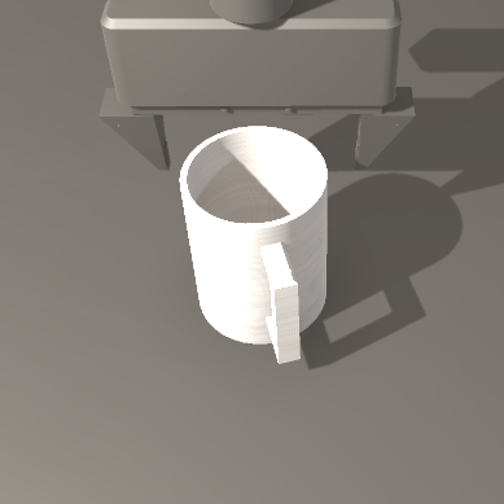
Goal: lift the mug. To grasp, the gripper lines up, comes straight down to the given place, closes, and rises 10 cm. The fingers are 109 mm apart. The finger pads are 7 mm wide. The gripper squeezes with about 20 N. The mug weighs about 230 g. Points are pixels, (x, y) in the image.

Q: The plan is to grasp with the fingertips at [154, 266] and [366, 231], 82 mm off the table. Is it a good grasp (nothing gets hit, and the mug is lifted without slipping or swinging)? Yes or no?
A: Yes
